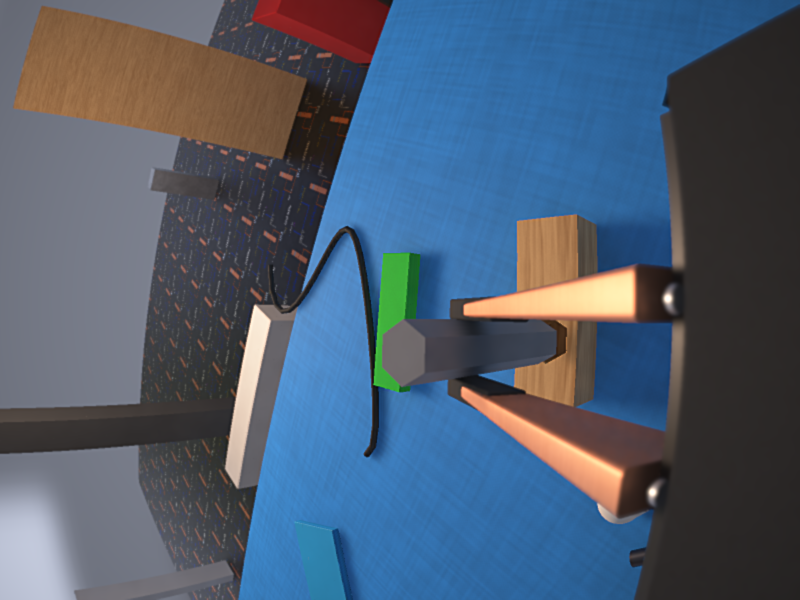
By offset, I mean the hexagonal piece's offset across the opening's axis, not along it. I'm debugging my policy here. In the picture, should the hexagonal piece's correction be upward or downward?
Upward
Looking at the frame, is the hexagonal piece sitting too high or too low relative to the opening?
Too low
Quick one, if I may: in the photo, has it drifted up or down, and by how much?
Down, 0.8 mm
